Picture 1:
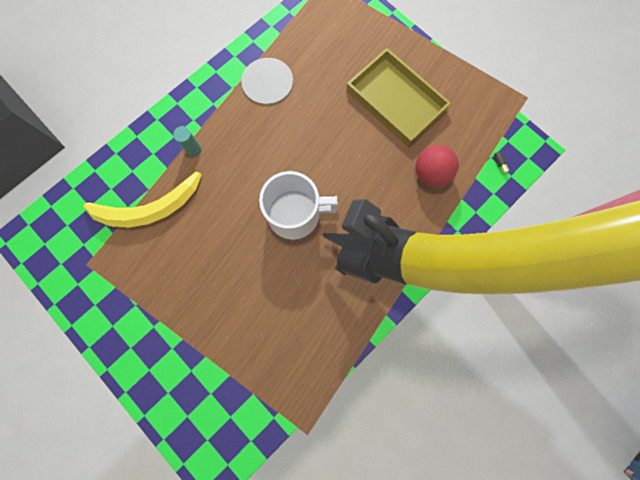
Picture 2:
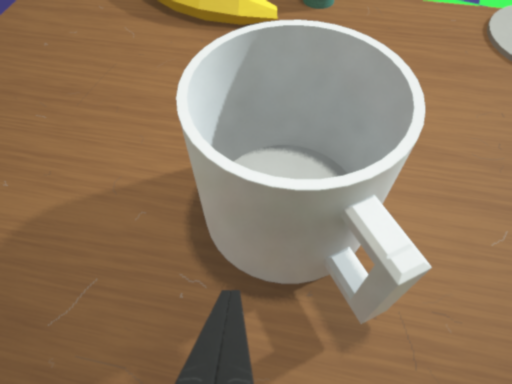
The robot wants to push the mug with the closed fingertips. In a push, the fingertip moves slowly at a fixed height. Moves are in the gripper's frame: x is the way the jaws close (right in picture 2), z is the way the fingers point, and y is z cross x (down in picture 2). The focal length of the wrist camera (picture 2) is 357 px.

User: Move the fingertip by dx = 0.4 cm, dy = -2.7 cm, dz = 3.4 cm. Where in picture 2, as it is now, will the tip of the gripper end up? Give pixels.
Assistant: [249, 189]

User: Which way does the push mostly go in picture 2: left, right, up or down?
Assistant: up

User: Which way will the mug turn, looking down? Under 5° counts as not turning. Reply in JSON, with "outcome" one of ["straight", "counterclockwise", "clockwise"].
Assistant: {"outcome": "clockwise"}
